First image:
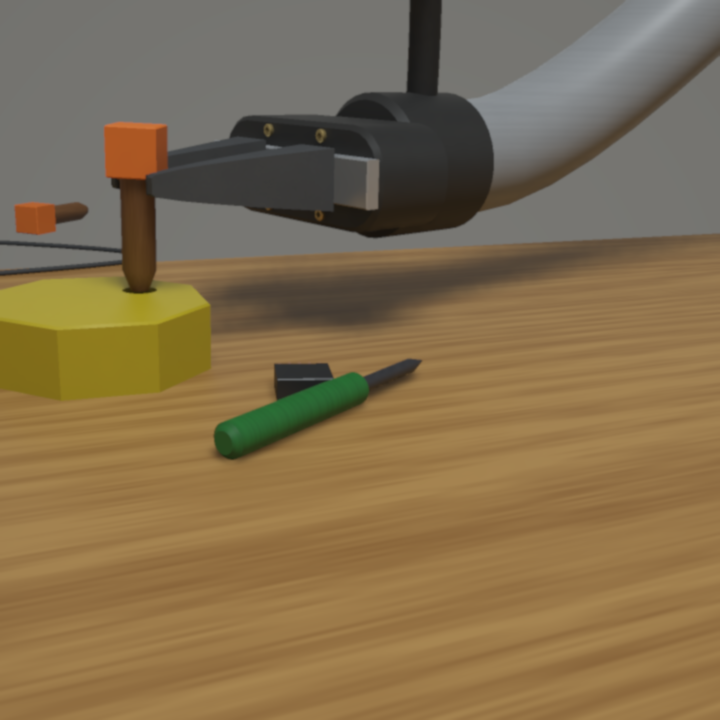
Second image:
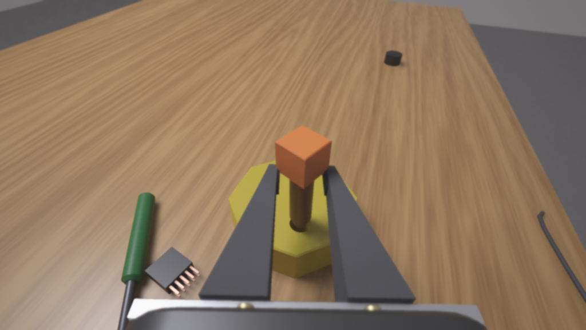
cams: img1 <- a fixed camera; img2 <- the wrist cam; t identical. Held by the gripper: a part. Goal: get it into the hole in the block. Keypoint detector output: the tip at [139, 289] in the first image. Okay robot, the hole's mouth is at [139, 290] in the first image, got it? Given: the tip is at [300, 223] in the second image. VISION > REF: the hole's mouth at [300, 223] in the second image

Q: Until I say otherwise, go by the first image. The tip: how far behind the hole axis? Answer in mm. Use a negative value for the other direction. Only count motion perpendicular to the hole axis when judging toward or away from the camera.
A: 0.0

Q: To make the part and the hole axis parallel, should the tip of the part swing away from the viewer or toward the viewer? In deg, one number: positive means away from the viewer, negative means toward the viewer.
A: -1

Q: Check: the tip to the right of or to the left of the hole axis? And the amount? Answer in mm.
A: right, 0.1 mm

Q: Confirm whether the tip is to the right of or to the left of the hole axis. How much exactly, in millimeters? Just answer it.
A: right, 0.1 mm
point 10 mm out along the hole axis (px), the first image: [138, 263]
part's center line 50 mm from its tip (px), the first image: [136, 152]
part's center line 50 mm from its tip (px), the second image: [302, 157]
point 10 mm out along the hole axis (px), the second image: [301, 212]
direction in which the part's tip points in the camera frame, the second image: [-0.01, 0.74, 0.67]
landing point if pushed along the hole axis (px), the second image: [300, 223]
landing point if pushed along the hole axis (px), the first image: [139, 290]
